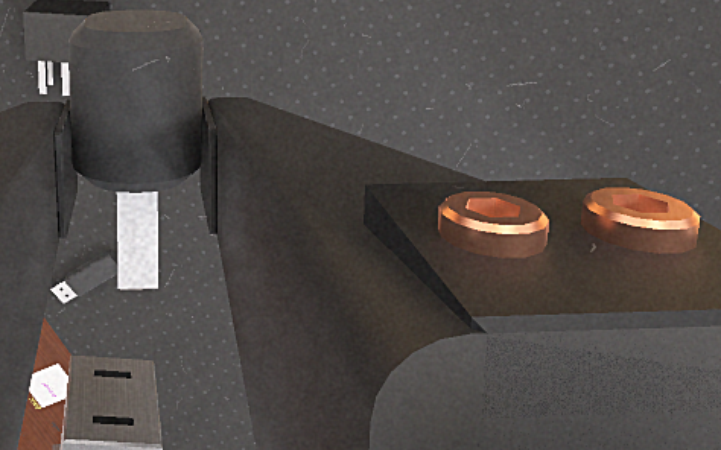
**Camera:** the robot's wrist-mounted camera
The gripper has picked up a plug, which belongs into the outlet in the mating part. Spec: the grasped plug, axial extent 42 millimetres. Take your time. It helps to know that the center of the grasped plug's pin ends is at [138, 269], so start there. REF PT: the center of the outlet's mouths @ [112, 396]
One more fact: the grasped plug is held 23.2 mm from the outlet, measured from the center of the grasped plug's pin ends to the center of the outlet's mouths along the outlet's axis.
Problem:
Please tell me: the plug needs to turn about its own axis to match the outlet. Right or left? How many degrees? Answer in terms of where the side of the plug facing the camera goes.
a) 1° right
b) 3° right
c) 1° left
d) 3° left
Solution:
b

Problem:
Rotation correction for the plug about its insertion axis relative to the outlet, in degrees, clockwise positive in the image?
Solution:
-3

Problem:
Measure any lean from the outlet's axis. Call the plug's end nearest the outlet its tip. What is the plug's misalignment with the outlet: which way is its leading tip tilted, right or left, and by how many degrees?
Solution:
Right, 7 degrees

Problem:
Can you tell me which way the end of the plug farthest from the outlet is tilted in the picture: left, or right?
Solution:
Left

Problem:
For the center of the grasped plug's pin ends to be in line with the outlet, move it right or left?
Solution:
Left

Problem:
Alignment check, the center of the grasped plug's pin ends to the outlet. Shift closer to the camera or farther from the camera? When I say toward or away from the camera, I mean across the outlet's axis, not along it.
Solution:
Closer

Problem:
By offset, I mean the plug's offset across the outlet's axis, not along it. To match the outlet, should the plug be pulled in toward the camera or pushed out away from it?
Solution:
Pulled in
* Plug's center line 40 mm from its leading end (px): [136, 33]
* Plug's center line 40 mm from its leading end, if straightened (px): [167, 34]
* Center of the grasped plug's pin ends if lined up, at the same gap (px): [127, 271]
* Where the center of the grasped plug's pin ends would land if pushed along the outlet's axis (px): [123, 392]
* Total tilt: 7°
